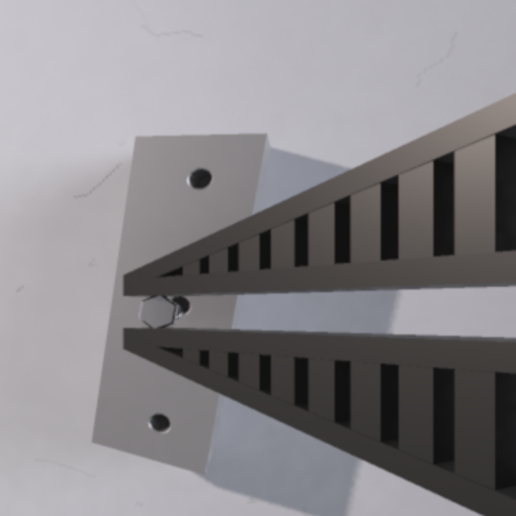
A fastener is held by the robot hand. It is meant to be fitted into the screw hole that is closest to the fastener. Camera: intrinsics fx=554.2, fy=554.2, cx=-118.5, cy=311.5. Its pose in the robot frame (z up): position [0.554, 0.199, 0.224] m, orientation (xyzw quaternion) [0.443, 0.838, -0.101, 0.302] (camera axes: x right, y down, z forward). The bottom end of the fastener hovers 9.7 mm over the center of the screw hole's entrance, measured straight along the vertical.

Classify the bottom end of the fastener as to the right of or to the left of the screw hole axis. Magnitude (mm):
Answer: 0 mm
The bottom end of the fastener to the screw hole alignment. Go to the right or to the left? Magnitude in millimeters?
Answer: 0 mm
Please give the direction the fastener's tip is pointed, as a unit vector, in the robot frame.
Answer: [0.12, 0.00, -0.99]
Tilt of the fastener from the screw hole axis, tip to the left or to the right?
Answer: Left
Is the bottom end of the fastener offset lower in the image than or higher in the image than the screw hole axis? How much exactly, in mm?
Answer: Lower, 1 mm
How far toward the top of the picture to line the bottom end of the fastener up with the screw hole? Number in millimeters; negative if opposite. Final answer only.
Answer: 1
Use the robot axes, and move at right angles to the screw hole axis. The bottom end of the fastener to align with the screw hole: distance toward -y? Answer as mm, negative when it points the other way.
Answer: 0
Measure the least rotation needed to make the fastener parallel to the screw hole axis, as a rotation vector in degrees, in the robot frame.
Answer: [0, 7, 0]
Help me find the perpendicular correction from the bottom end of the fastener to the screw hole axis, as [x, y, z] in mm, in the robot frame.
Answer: [-0.4, -0.5, 0.0]
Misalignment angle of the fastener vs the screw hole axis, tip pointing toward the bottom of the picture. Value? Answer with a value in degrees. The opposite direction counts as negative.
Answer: 6
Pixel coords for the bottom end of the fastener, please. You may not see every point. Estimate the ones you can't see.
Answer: x=173, y=312
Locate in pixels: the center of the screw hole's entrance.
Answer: x=179, y=305
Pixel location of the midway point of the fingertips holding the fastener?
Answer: x=144, y=312
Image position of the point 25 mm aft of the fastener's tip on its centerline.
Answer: x=160, y=311
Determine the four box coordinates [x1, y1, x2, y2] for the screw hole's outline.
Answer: [168, 296, 190, 315]
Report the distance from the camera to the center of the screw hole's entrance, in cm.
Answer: 15.7 cm
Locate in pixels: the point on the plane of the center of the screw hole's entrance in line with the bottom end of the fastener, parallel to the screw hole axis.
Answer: x=179, y=308
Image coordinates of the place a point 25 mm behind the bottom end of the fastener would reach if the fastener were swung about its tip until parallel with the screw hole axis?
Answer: x=150, y=324
